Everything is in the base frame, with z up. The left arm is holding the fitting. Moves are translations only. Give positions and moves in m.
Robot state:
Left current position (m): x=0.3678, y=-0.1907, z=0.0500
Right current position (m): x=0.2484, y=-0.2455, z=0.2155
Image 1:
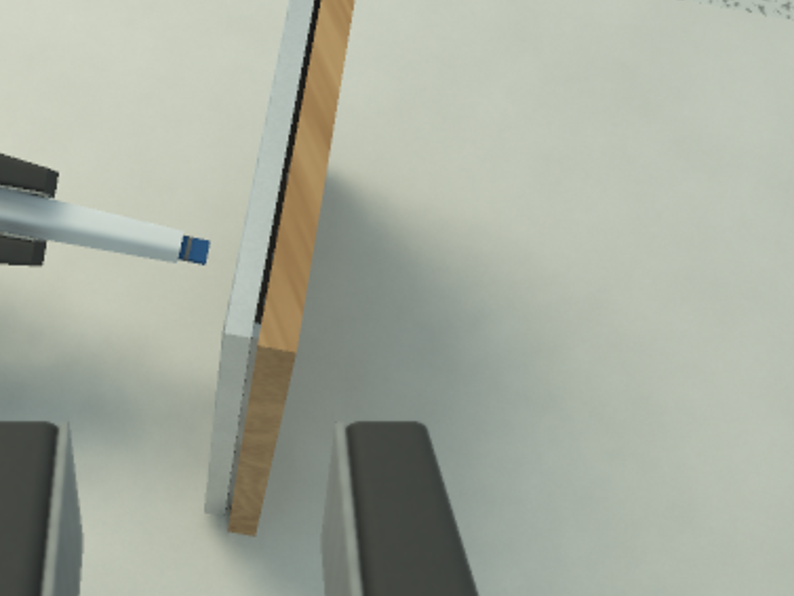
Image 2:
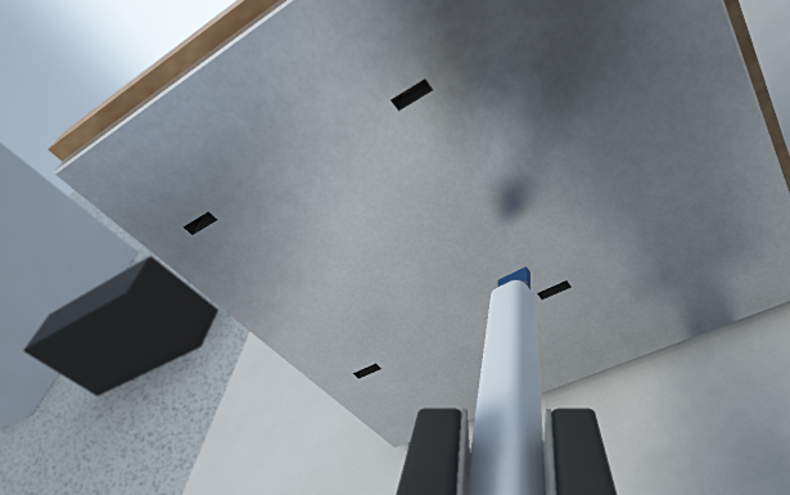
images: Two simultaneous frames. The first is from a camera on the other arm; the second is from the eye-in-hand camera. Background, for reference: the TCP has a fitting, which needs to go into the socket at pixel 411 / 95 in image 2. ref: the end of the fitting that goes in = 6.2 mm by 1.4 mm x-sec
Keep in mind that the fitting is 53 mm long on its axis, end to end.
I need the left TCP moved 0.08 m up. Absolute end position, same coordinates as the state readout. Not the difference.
x=0.3678, y=-0.1907, z=0.1300
